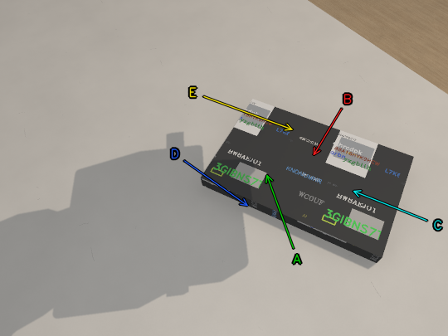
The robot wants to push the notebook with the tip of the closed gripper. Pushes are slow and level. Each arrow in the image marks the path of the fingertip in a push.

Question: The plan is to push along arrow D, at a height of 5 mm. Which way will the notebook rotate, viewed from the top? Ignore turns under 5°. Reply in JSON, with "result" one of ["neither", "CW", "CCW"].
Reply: {"result": "CCW"}

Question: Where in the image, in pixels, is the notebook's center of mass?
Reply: [307, 171]

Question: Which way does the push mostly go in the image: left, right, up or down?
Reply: right

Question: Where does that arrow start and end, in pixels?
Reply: From [184, 160] to [247, 205]
